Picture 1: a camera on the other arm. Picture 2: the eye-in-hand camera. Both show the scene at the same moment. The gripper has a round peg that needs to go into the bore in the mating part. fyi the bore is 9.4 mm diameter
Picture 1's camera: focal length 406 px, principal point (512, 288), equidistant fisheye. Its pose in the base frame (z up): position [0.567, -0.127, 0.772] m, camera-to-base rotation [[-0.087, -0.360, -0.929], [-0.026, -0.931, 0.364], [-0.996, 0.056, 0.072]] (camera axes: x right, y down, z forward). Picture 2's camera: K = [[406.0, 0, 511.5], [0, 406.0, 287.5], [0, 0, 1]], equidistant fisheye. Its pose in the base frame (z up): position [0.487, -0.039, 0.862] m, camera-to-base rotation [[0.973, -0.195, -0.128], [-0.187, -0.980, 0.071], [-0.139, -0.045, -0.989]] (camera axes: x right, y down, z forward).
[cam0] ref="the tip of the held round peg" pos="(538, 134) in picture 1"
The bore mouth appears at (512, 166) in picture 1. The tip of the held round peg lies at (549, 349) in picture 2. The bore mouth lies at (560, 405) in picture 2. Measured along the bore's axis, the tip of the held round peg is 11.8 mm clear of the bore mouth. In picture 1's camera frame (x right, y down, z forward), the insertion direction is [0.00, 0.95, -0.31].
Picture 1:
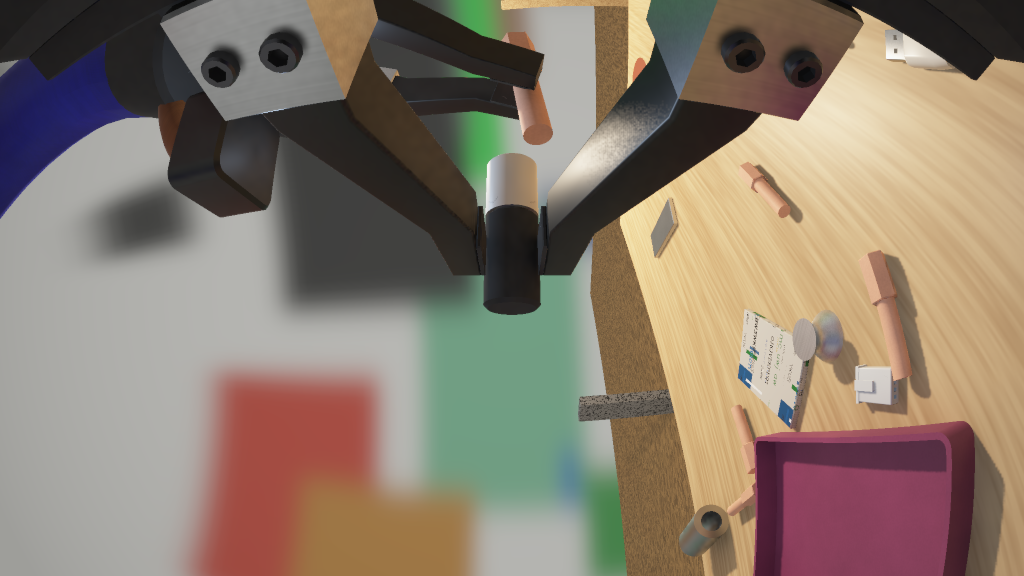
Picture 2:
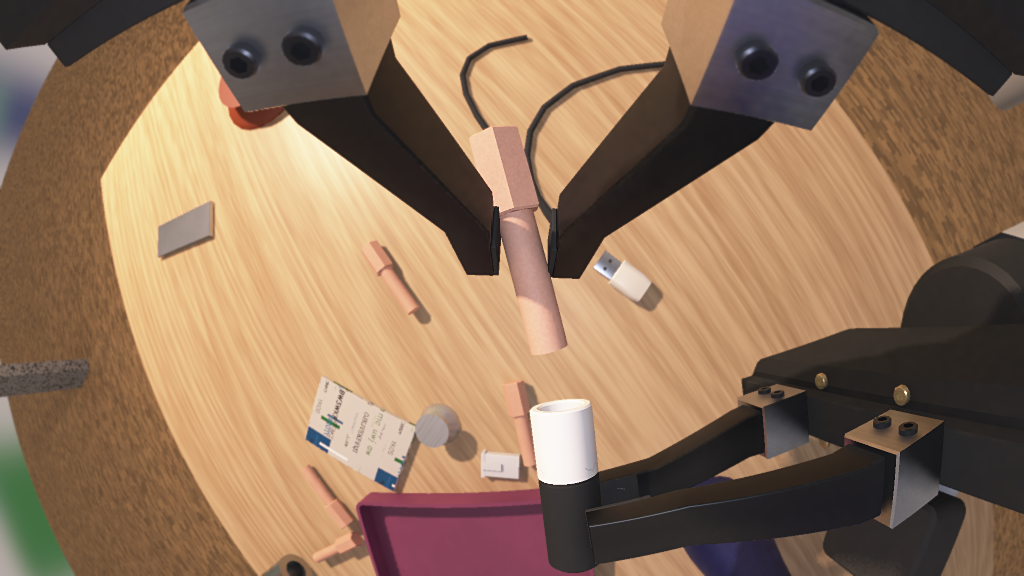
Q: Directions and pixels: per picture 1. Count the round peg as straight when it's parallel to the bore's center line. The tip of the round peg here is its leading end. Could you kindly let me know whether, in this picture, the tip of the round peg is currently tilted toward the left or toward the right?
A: The tip is tilted toward the right.

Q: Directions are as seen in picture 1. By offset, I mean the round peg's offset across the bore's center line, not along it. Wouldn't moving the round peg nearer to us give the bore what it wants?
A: Yes

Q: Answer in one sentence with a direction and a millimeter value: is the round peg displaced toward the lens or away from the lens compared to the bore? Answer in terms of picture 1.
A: It is displaced 1 mm away from the lens.

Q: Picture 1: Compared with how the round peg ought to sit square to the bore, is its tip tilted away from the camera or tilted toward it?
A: Toward it

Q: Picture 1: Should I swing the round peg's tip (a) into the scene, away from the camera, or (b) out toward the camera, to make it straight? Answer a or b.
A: a

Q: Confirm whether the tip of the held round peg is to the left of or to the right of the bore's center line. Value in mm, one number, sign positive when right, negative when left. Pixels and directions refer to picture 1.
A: +7

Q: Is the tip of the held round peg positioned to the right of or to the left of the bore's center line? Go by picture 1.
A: Right
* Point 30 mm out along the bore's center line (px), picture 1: (512, 88)
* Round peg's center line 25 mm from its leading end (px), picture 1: (525, 83)
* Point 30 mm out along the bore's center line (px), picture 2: (542, 265)
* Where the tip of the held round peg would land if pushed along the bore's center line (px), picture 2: (555, 399)
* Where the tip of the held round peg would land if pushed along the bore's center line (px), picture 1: (539, 168)

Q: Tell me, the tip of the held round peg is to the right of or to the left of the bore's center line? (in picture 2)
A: Left

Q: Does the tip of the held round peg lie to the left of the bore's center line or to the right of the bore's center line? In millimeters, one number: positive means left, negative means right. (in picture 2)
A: +1
